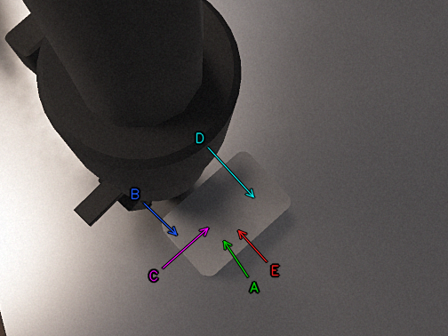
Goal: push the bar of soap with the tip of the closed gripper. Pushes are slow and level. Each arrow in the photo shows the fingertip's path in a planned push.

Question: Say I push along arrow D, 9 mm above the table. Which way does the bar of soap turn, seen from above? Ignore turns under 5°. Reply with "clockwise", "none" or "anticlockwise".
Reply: clockwise
